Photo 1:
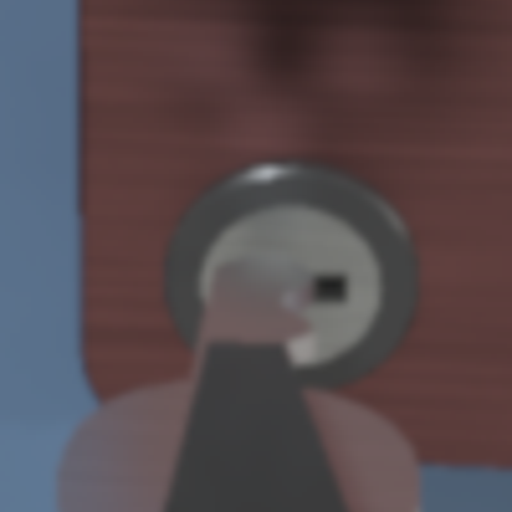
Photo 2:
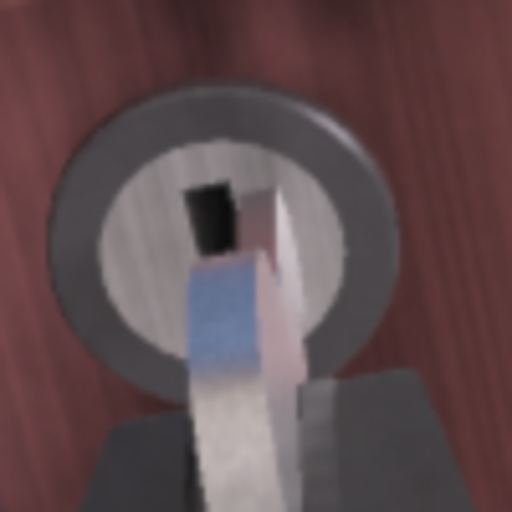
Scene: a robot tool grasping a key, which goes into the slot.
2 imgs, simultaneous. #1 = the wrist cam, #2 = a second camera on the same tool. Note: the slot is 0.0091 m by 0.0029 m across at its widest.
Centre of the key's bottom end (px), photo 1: x=269, y=265
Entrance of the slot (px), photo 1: x=291, y=287
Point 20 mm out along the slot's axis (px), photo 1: x=285, y=417
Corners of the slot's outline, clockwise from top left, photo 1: x=235, y=268, x=348, y=273, x=346, y=305, x=234, y=300
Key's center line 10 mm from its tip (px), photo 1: x=260, y=326
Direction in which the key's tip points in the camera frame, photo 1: [0.10, -0.37, 0.92]
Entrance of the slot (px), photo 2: x=222, y=254
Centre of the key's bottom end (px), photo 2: x=273, y=237
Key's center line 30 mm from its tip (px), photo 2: x=274, y=486
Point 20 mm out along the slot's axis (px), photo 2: x=217, y=417
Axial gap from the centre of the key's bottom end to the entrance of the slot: 3 mm
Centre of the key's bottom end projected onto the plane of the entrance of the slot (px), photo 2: x=273, y=215
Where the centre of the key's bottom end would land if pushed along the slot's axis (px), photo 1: x=270, y=247
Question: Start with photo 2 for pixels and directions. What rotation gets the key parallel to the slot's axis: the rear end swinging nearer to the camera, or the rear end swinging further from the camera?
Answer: Further
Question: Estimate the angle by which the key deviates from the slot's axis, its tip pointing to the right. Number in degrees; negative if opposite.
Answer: 0
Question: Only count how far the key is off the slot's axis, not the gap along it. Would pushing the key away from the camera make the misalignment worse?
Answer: No
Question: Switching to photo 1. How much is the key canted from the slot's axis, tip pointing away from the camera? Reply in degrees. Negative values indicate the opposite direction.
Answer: 0
